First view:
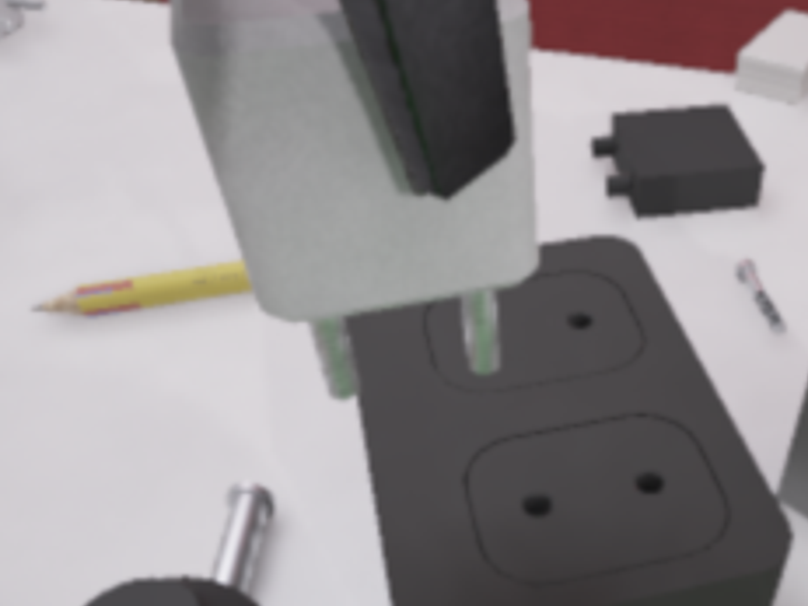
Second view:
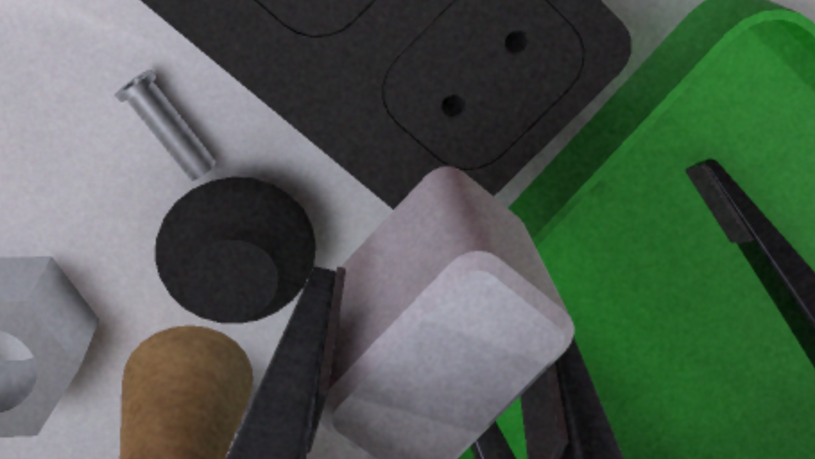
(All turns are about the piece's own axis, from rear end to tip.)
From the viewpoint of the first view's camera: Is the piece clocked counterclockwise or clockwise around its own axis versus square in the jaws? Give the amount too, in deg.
Clockwise, 28°
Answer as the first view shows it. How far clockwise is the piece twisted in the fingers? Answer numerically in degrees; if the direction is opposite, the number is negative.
28
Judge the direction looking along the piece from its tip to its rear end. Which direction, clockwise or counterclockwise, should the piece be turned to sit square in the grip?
Clockwise
